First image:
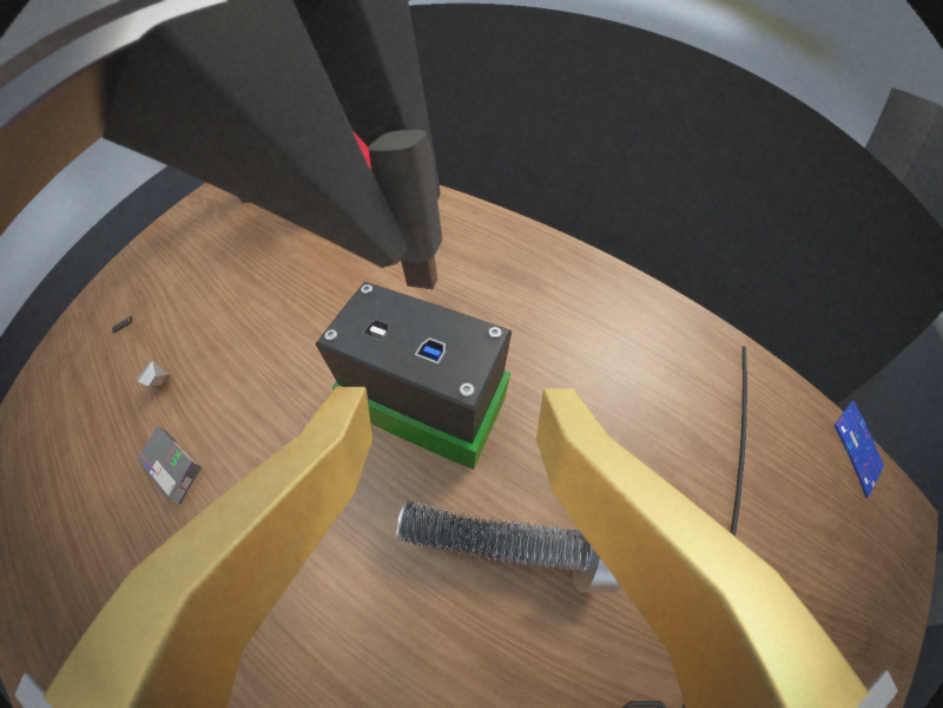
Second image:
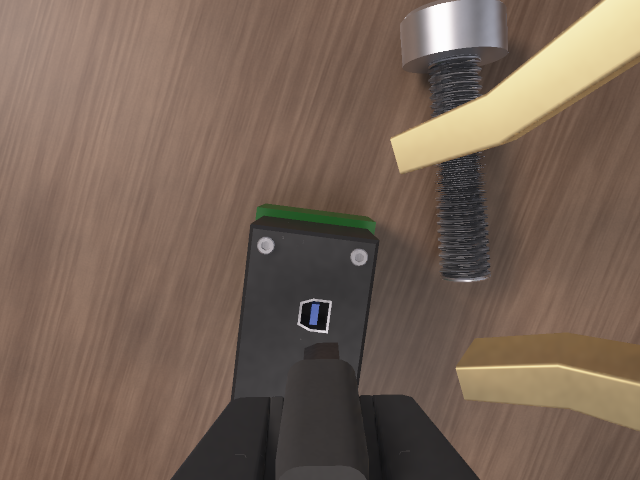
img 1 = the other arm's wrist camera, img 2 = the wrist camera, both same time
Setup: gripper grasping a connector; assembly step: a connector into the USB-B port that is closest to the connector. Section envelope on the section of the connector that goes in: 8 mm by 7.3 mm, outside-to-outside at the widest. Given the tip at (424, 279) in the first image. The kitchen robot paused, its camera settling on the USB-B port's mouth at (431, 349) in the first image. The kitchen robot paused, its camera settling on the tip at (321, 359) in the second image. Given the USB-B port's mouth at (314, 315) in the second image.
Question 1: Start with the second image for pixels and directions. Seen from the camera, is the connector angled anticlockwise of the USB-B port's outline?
Yes
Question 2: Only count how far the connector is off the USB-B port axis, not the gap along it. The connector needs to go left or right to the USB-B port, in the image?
Left
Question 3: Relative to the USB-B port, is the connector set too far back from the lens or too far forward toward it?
Too far forward toward the lens, 1.1 mm.
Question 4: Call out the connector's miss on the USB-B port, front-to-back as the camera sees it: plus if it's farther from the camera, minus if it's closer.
-1.1 mm
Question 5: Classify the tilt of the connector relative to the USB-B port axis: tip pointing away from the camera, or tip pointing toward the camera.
Toward
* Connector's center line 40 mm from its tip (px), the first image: (399, 151)
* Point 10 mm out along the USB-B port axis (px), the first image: (429, 334)
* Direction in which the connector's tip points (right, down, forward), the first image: [0.06, 0.55, 0.84]
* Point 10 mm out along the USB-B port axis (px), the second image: (314, 325)
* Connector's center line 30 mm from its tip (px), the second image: (322, 442)
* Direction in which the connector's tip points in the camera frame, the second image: [0.00, -0.19, 0.98]
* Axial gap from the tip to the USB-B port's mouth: 38.9 mm
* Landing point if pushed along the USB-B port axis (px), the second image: (320, 311)
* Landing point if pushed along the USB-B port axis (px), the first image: (433, 354)
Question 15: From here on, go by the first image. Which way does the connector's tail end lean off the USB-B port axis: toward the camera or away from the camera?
Away
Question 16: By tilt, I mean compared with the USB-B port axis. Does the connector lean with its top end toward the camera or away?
away
